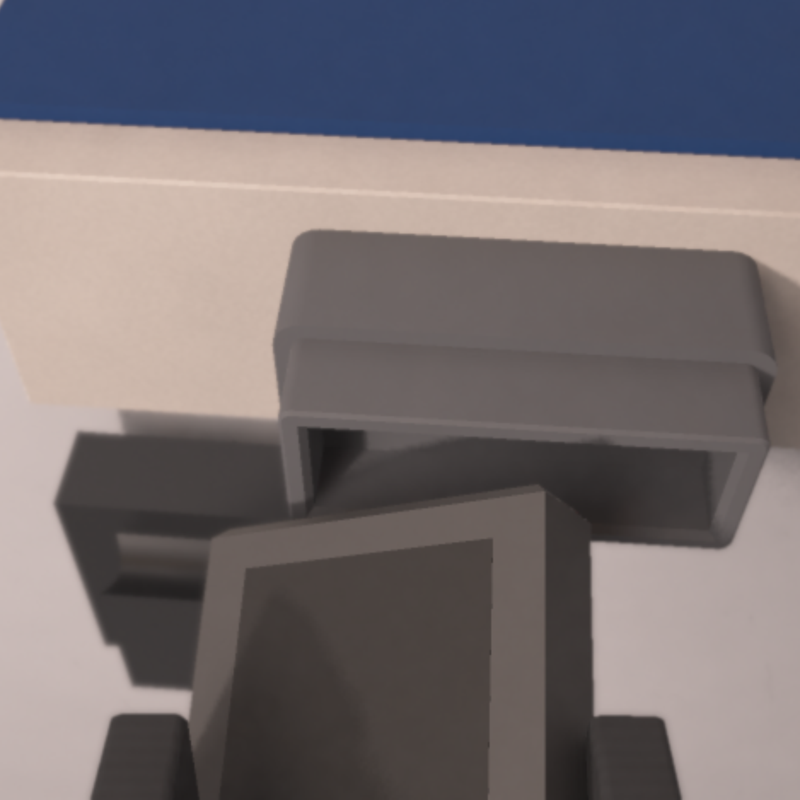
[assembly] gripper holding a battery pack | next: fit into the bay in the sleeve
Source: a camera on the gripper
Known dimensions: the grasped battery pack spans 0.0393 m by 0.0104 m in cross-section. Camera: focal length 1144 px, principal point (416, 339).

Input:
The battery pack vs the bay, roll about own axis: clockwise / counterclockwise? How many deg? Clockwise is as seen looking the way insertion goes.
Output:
counterclockwise, 31 degrees
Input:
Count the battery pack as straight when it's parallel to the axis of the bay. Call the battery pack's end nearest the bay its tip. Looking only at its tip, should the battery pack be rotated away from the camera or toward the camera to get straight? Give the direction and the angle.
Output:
Away from the camera, 16°
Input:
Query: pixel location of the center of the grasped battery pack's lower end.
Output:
(392, 519)
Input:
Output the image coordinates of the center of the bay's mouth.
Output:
(515, 486)
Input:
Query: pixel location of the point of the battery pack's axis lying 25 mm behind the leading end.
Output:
(377, 778)
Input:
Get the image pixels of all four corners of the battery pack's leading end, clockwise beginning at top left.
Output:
(229, 529), (538, 484), (573, 509), (274, 548)
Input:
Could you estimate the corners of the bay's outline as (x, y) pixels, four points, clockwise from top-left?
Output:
(305, 431), (739, 457), (709, 537), (313, 512)
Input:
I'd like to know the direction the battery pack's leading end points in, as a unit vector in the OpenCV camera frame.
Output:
[0.05, -0.90, 0.44]
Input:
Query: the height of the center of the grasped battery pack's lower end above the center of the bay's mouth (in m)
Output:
0.005 m
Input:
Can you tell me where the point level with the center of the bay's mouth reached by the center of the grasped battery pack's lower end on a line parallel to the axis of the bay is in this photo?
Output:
(396, 480)
